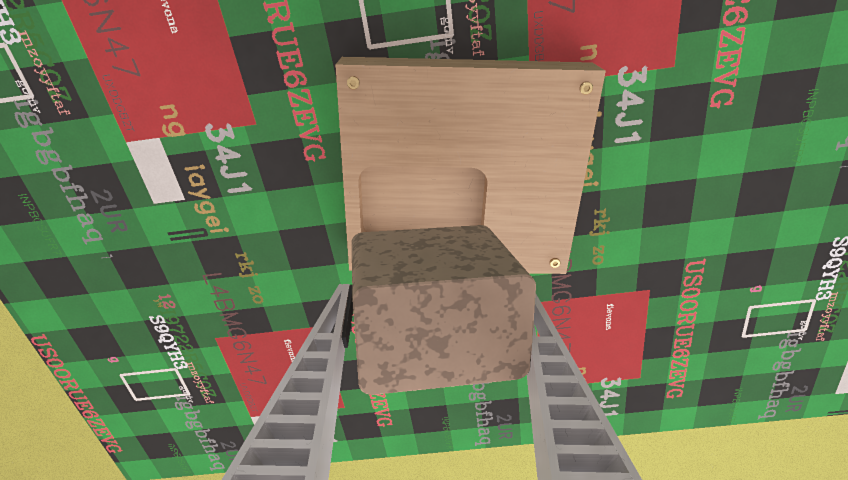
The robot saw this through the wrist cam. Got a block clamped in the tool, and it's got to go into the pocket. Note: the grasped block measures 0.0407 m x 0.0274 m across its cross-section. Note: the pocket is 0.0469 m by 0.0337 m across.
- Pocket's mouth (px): (422, 209)
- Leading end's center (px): (423, 272)
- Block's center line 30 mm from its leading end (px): (441, 321)
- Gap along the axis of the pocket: 45 mm
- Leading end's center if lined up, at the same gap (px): (422, 276)
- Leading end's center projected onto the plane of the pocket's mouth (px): (423, 205)
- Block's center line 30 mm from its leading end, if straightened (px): (423, 341)
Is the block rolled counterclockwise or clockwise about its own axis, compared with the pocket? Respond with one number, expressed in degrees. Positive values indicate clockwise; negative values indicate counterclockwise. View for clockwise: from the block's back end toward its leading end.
-1
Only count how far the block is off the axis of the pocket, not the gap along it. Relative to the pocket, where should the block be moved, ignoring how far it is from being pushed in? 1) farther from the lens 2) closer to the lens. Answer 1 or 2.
1
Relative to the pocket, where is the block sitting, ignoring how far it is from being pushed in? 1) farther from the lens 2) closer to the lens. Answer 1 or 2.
2
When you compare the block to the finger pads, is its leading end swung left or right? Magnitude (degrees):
Left, 10°
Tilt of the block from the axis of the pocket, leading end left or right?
Left
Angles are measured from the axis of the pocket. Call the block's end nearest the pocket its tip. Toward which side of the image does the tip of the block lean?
Left
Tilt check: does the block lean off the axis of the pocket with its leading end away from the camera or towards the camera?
Away
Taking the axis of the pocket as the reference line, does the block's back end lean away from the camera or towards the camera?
Towards
